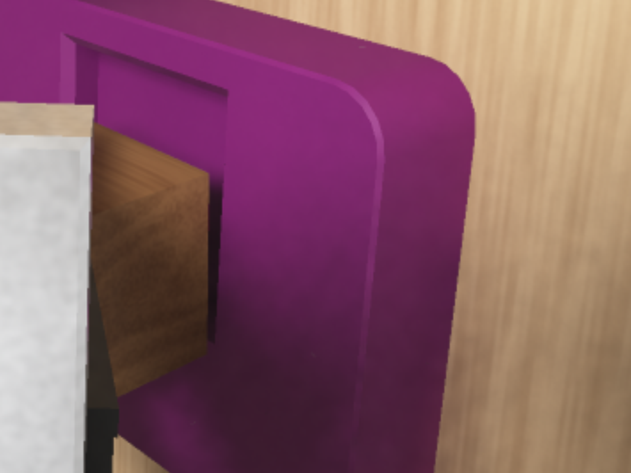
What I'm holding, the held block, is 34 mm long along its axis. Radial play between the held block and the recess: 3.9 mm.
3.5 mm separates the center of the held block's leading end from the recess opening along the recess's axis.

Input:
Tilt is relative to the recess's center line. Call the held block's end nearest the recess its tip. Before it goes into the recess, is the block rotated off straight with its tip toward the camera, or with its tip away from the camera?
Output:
It's rotated with its tip toward the camera.

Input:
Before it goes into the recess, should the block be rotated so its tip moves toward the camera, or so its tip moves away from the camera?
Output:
It should be rotated so its tip moves away from the camera.

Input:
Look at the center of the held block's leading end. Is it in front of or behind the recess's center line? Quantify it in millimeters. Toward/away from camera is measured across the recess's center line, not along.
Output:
4.2 mm in front

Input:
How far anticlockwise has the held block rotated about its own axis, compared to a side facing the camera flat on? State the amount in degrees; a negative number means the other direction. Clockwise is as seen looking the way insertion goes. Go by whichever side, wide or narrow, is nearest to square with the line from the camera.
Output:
-33

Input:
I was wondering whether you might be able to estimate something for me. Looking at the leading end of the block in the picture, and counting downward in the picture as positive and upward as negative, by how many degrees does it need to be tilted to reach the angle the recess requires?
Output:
+3°

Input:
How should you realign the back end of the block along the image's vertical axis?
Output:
Tilt it up
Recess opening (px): (133, 180)
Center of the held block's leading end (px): (146, 229)
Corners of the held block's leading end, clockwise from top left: (90, 121), (208, 175), (207, 344), (94, 275)
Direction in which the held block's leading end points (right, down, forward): [0.78, -0.23, 0.57]
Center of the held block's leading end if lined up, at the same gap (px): (118, 185)
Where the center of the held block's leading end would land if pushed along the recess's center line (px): (162, 225)
